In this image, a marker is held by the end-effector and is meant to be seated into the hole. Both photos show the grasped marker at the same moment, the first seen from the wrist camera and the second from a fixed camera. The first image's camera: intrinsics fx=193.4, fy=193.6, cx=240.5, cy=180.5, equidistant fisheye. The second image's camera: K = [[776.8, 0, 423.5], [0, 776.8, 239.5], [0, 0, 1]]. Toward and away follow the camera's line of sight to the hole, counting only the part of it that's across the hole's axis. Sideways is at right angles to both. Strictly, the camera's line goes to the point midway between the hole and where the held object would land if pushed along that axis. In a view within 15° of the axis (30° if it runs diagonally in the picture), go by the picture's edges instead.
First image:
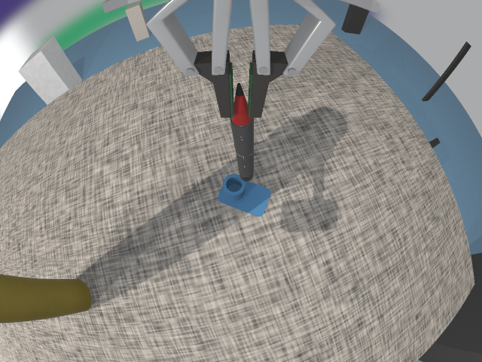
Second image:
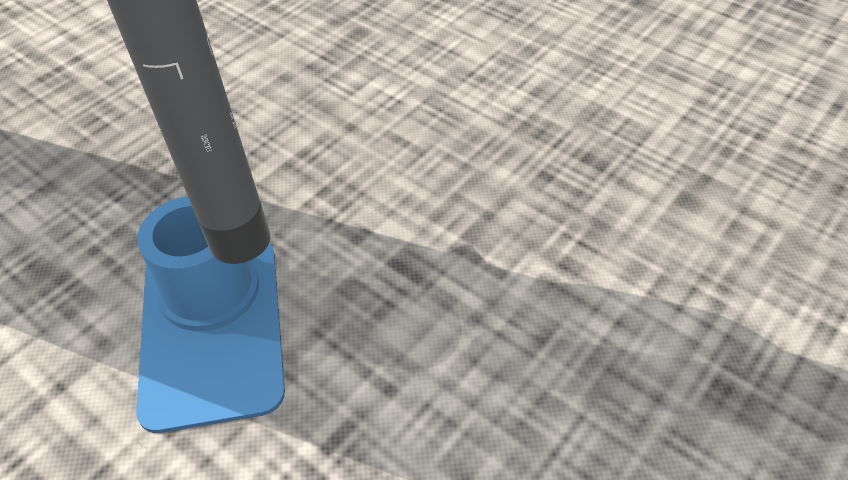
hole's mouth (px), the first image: (234, 184)
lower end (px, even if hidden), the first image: (246, 175)
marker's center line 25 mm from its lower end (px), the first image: (246, 166)
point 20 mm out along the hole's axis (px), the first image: (233, 178)
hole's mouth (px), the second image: (186, 230)
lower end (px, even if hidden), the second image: (241, 242)
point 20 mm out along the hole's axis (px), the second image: (168, 184)
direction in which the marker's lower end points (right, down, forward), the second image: [0.07, 0.67, 0.74]
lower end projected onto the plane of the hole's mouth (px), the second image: (243, 249)
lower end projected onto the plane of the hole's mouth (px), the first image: (246, 175)

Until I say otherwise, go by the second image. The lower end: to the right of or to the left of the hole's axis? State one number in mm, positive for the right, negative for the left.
14

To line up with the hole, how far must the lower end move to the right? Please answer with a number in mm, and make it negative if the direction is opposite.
-14

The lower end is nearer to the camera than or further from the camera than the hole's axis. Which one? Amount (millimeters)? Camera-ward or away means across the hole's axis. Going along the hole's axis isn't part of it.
nearer, 14 mm

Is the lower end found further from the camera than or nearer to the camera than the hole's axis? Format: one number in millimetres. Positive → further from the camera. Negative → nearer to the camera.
-14

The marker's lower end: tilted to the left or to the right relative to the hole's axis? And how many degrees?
right, 2°

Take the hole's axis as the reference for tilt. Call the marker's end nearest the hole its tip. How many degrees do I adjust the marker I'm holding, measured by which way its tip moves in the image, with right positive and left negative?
-2°

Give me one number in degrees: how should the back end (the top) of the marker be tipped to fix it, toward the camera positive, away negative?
+3°

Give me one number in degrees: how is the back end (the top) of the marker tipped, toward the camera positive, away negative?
-3°
